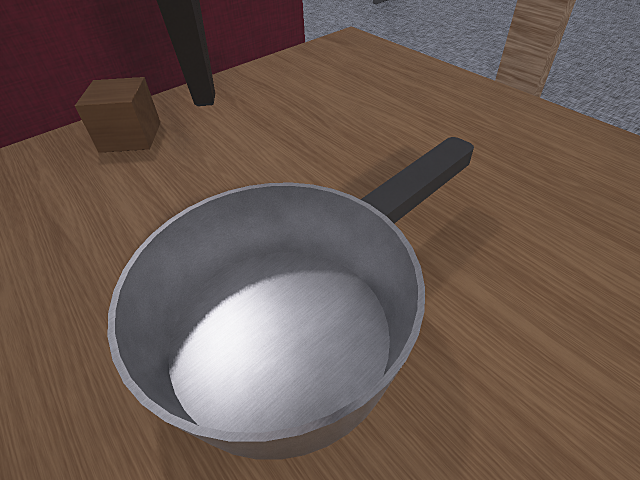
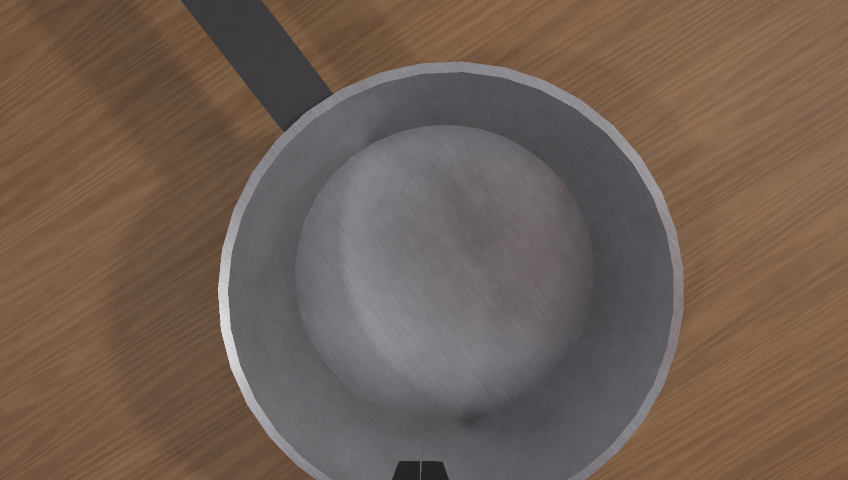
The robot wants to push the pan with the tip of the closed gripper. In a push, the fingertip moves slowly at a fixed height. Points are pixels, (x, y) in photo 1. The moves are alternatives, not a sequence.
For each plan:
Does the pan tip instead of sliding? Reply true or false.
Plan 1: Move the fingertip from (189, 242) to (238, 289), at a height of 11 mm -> false
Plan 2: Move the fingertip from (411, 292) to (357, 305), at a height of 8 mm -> false
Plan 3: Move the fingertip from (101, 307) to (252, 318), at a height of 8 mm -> false
